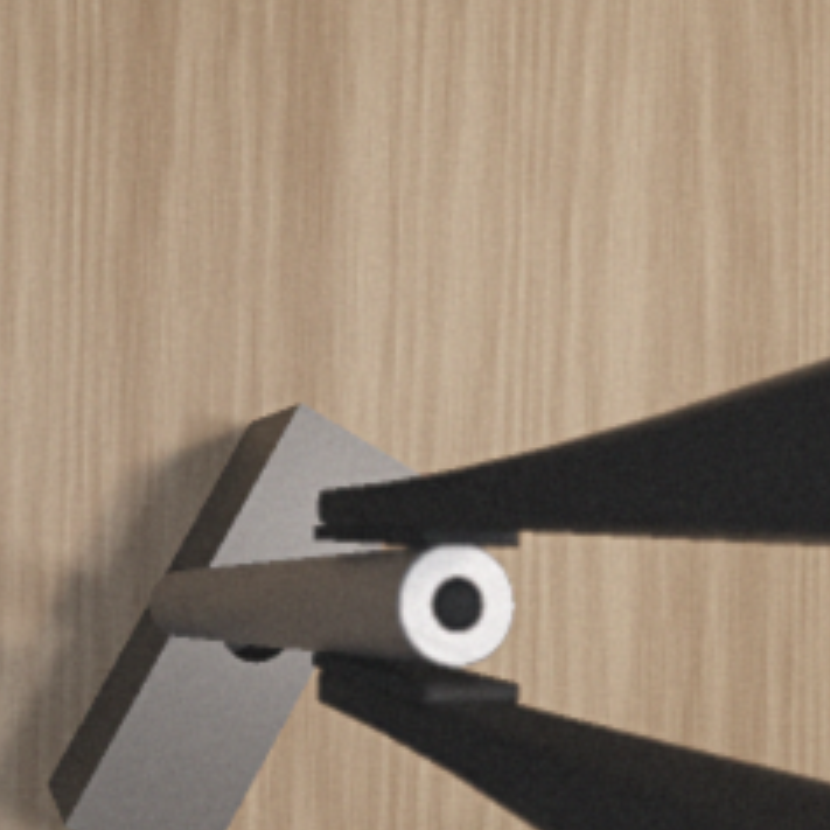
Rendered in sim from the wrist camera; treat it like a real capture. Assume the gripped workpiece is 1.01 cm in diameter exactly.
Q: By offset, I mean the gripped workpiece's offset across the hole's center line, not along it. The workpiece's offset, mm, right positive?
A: -12.4 mm
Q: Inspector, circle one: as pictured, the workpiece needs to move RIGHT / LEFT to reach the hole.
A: Right
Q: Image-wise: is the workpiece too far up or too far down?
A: Too far up
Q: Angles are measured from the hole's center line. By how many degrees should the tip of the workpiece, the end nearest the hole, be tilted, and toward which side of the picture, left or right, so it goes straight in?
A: 3° to the right
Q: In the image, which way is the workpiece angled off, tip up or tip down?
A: Tip down
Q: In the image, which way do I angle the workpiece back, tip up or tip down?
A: Tip up
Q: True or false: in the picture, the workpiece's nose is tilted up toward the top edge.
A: False
